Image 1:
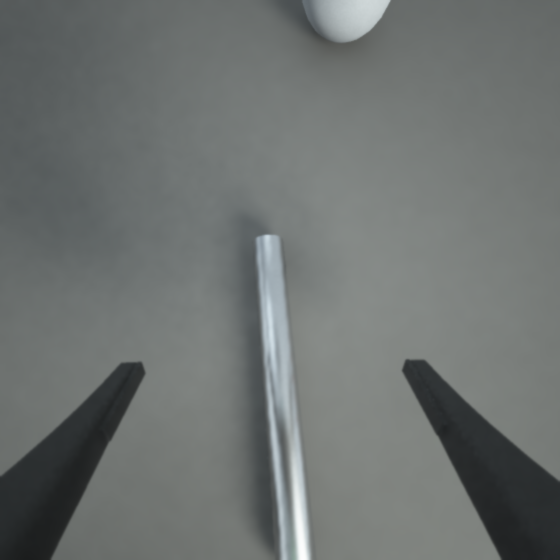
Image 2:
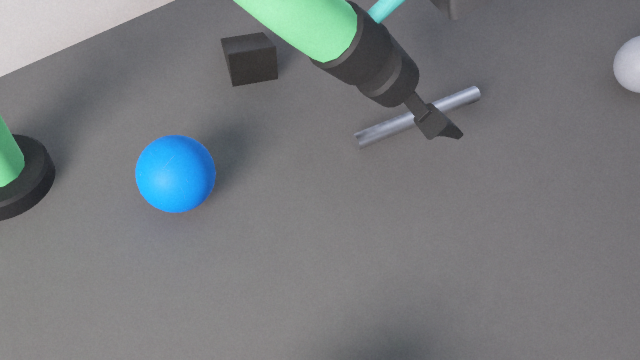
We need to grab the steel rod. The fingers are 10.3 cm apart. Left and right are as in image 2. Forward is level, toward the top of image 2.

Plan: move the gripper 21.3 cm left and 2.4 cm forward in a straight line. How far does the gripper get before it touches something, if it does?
About 10.6 cm
